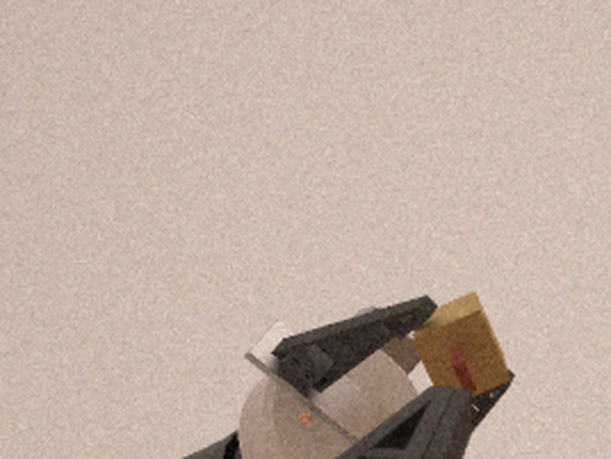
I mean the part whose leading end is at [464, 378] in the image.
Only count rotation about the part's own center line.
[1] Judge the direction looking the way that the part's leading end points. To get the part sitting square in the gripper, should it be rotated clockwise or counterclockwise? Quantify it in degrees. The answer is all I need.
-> 23° clockwise
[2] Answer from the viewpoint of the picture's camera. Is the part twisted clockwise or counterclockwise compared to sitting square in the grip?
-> Clockwise
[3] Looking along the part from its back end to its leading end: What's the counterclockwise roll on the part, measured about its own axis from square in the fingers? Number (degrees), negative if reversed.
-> 23
